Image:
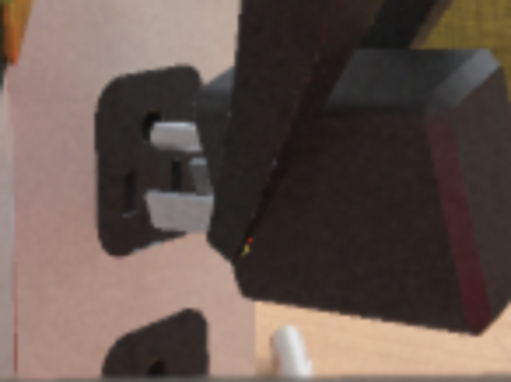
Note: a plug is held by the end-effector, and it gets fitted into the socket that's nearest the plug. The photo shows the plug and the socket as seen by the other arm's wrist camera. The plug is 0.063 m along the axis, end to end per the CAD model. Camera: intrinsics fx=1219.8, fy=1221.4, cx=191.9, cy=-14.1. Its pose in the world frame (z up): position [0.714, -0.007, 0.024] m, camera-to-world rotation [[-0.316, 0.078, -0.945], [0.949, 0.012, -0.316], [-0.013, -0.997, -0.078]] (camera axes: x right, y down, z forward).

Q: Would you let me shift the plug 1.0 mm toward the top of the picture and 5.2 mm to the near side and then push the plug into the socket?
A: Not yet. That move goes the wrong way. Tilt the plug's rear end 4.3° toward the bottom of the picture, pivoting on its tip. Twist it 15.4° clockwise, as seen from its rear end. Move the plug 1.0 mm toward the top of the picture and 5.2 mm to the far side. Then guide it straight in.

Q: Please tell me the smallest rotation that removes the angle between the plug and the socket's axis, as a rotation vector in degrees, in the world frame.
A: [-4, 2, 0]

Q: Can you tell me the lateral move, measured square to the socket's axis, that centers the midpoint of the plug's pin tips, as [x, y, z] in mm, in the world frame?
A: [-4.9, 2.0, -0.5]
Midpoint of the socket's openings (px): (154, 158)
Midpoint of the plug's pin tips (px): (165, 166)
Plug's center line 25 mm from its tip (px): (280, 175)
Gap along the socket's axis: 7.5 mm
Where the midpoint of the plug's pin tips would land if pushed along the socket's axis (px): (134, 160)
